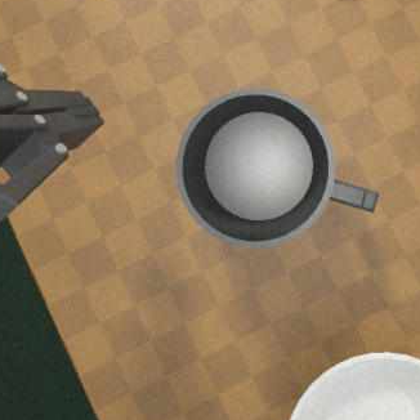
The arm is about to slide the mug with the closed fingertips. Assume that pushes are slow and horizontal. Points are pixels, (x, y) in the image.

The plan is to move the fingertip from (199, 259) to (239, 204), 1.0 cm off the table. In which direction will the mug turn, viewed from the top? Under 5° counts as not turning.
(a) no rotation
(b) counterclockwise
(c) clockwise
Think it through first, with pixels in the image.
In the image, it goes mostly up.
The center of mass is at (266, 168).
The push's line passes through the center of mass.
Pushing up, through the center of mass, slides it with almost no turn.
Answer: a
